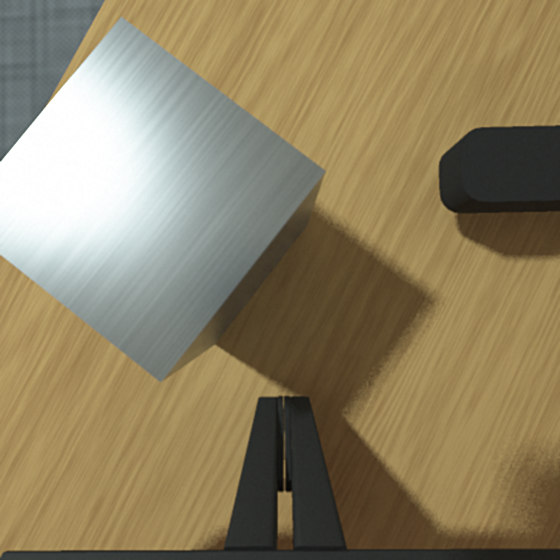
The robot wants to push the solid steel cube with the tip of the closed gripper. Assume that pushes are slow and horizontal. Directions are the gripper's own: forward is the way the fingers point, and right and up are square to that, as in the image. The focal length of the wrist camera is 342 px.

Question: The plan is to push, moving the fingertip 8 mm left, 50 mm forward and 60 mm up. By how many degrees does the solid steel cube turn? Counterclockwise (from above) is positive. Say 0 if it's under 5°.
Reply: 32

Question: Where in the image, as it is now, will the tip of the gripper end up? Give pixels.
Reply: (258, 173)

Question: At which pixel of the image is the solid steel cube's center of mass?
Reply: (180, 223)

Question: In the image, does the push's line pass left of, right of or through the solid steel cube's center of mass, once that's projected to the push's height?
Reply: Right of it

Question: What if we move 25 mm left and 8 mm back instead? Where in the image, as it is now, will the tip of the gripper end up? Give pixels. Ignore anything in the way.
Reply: (205, 424)

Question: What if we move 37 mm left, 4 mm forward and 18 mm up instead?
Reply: (166, 358)

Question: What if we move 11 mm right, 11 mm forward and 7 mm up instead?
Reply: (315, 361)

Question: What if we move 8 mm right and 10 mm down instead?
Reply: (306, 418)
